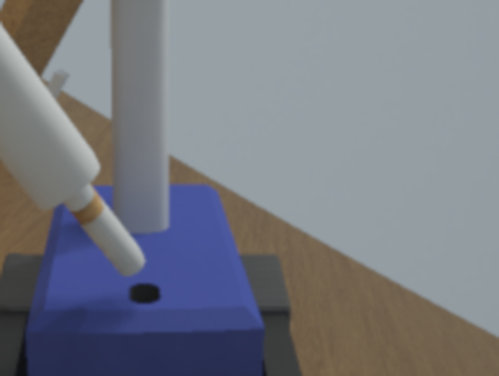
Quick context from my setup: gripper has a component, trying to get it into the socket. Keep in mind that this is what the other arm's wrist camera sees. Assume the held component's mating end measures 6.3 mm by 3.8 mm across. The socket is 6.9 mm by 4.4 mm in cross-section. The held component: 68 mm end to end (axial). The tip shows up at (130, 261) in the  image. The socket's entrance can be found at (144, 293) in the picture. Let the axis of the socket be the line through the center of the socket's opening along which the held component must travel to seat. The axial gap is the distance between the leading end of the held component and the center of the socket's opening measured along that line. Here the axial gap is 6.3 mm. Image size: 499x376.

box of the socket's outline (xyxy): [128, 283, 160, 304]
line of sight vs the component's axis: 57 degrees
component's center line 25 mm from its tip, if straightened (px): (128, 74)
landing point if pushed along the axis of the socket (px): (131, 304)

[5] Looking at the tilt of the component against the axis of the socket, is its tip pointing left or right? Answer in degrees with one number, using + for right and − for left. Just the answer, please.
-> 31

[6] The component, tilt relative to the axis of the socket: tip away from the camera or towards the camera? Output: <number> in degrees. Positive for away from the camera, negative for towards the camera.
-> 17

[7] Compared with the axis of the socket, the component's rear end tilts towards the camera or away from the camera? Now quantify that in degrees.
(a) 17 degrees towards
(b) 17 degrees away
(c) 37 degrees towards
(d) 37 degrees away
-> a

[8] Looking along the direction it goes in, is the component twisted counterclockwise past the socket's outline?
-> Yes.

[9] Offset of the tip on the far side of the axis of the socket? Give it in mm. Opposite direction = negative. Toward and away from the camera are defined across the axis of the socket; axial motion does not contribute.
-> -3.5

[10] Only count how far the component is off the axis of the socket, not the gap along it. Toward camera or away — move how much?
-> 3.5 mm away from the camera.
